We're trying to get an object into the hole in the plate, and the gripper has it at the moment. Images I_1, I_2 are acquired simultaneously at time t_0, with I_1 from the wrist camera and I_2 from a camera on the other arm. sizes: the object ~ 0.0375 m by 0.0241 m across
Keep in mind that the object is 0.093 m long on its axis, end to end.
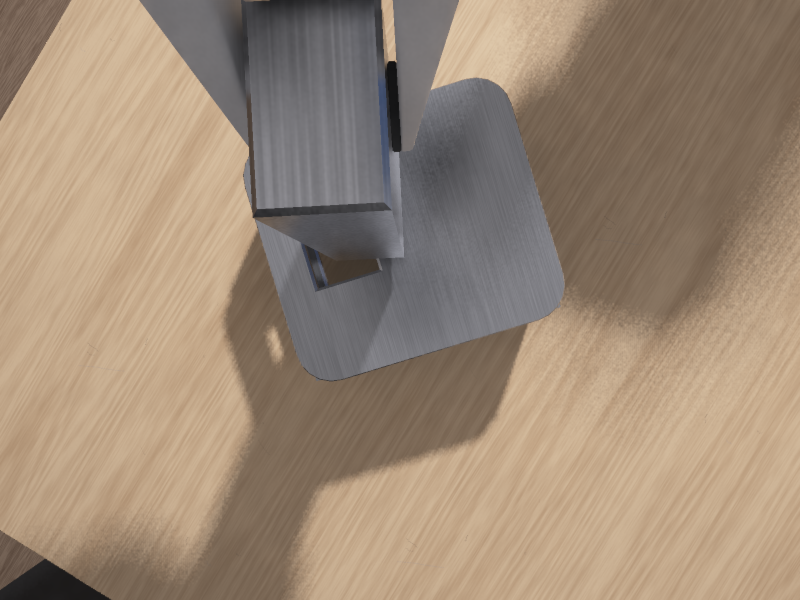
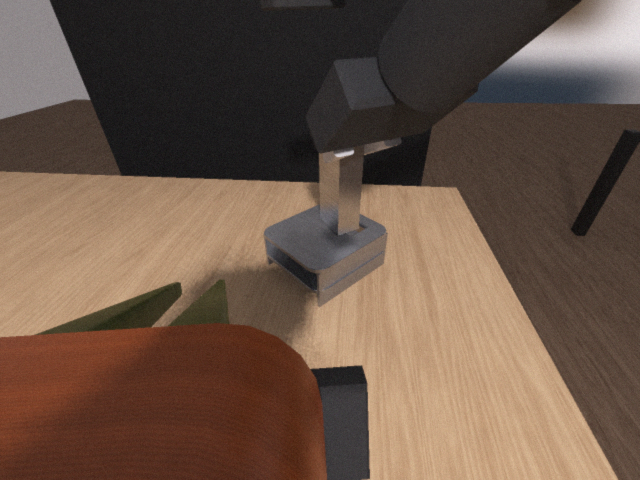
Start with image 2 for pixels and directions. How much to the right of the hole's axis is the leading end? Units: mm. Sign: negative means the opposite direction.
-8
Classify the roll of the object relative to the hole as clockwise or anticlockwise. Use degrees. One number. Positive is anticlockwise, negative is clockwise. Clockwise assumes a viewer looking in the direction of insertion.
-14
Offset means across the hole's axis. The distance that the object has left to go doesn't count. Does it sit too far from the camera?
No.
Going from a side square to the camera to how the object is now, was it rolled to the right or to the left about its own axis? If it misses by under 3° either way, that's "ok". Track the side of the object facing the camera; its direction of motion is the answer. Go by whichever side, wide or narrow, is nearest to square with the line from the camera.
right
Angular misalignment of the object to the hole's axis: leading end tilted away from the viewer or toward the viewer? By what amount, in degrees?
0°
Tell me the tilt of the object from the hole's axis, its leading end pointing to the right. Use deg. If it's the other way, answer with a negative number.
0
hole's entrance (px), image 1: (333, 230)
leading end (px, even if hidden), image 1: (368, 206)
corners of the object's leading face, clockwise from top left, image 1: (335, 159), (395, 155), (400, 254), (340, 257)
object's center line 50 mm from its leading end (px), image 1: (349, 169)
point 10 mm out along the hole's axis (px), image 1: (328, 226)
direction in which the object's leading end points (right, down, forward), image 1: [0.02, -0.01, 1.00]
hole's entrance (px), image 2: (346, 224)
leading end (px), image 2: (338, 224)
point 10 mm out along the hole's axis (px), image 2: (347, 216)
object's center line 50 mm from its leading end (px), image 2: (339, 179)
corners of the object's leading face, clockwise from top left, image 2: (321, 219), (339, 214), (357, 229), (338, 235)
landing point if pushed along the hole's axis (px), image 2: (338, 230)
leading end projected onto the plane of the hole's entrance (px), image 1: (370, 210)
